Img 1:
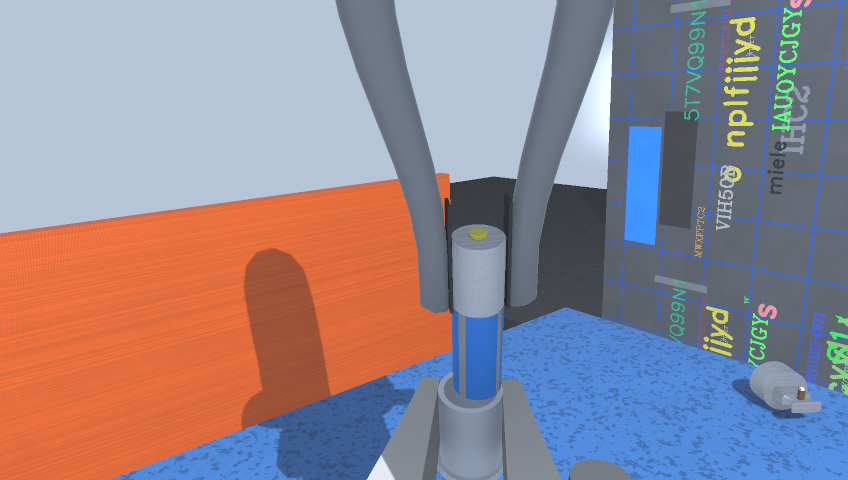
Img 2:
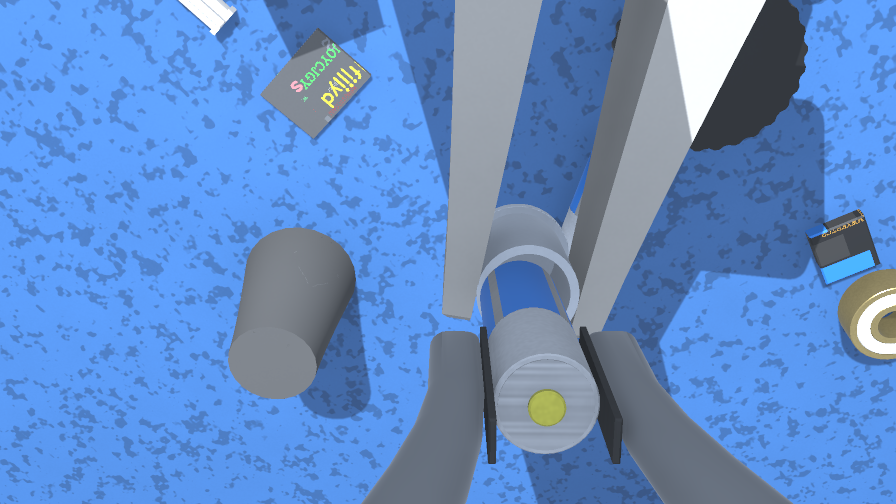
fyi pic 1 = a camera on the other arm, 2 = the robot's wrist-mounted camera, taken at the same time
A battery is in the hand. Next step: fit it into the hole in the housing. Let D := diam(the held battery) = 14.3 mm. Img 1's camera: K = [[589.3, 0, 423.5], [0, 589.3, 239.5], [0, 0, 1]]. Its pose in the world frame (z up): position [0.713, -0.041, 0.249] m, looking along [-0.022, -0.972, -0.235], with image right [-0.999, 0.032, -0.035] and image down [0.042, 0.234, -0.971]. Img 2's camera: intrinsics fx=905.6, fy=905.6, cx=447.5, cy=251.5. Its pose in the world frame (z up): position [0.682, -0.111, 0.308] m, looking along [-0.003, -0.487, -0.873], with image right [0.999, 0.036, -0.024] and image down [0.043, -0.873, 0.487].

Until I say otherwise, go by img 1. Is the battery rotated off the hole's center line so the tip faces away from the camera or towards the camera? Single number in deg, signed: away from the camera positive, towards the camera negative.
1.5
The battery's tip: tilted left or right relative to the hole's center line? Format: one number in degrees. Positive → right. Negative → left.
-0.3
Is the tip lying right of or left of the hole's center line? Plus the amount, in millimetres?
Right, 2 mm
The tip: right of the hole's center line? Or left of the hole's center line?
Right
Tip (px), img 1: x=476, y=383
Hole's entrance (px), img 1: x=470, y=389
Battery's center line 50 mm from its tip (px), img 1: x=478, y=236
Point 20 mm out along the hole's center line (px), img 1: x=470, y=335
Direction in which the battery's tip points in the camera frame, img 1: [0.04, 0.87, 0.49]
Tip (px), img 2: x=518, y=297
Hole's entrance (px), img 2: x=527, y=294
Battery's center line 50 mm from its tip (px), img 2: x=546, y=405
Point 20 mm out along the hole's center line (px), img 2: x=538, y=331
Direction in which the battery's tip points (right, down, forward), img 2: [0.00, -0.24, 0.97]
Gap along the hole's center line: 2 mm
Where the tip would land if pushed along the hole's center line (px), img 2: x=517, y=293
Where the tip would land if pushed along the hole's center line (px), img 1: x=476, y=389
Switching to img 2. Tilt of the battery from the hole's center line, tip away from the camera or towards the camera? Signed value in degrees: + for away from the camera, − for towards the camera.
1.5
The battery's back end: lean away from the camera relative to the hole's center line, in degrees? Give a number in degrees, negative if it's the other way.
-1.5
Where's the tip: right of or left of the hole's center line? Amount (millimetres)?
Left, 2 mm
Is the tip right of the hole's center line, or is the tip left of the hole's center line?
Left
